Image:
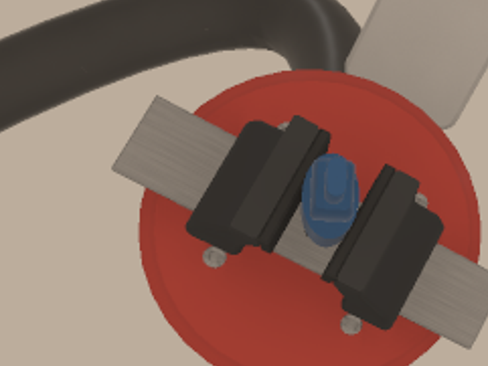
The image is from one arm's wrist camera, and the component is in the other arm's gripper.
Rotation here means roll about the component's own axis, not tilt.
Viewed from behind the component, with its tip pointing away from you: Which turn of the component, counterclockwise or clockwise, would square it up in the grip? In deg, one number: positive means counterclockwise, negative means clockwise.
25

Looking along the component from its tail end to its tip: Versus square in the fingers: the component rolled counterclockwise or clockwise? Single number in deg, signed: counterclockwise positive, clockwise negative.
-25

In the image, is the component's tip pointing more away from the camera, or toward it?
Toward

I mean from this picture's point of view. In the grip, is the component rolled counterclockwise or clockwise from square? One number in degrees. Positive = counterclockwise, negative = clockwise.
25

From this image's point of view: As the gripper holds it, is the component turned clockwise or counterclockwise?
Counterclockwise
